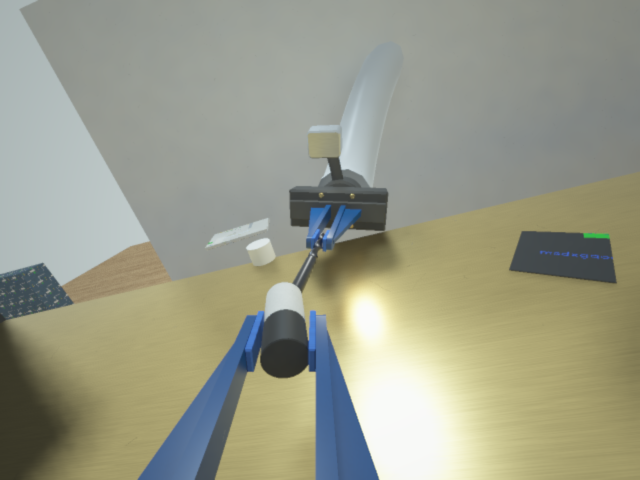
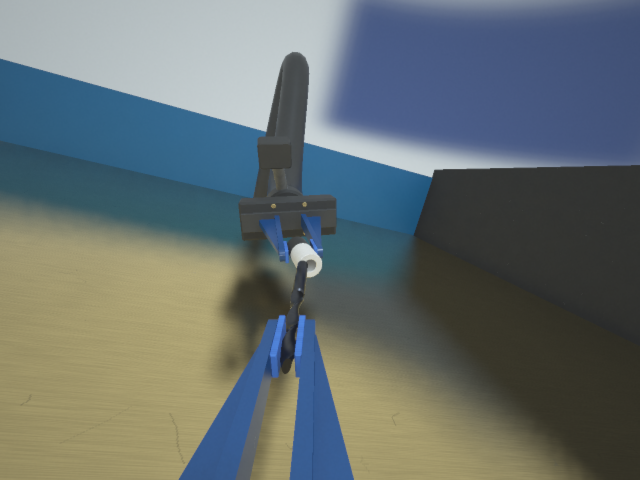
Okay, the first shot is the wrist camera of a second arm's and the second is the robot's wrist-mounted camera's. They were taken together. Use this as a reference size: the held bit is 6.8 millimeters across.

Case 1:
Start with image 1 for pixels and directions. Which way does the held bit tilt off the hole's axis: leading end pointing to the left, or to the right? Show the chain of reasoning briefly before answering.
Leading end at (295, 292)
50 mm back along its center line: (315, 252)
If it were straight, that would be at (291, 253)
The difference has a component of 23.5 px to the right
At about 1.5 px/mm, that's 23.5 / 1.5 = 15.7 mm
Its tail end leans asin(15.7 / 50) = 18° that way, so its leading end points to the left
=> Left

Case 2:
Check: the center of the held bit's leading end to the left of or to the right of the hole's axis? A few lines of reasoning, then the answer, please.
Leading end at (295, 292), hole at (284, 297)
Gap along the axis ≈ 1.0 mm
Pushed straight in, it lands at (295, 293)
Its miss has a component of 11.0 px to the right
Scale that way ≈ 2.09 px/mm
Offset = 11.0 / 2.09 = 5.3 mm
=> Right

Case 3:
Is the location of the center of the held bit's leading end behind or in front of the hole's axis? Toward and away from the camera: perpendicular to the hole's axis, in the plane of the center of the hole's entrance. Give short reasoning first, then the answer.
Image 1: leading end at (295, 292), hole at (284, 297)
Image 2: leading end at (302, 264), hole at (310, 265)
Let g be the gap along the axis, d the offset away from image 1's camera, and s the offset to the right in image 1
s ≈ 5.3 mm
In image 1 it looks 2.4 mm out along the axis: 0.52 g - 0.85 d + 0.03 s = 2.4
In image 2 it looks -3.4 mm out along the axis: 0.48 g + 0.75 d - 0.45 s = -3.4
Solving: g = 1.0 mm, d = -2.0 mm
=> In front
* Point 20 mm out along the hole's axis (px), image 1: (283, 278)
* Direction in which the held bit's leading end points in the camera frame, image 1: [-0.19, 0.32, -0.93]
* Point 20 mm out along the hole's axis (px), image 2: (319, 279)
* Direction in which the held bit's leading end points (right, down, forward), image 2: [0.02, -0.30, 0.95]
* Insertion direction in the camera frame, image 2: [-0.30, -0.29, 0.91]
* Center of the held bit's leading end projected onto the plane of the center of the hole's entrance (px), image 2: (302, 264)

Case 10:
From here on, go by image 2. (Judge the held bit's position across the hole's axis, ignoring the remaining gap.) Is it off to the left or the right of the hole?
left

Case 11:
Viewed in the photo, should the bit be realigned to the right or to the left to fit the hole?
Right
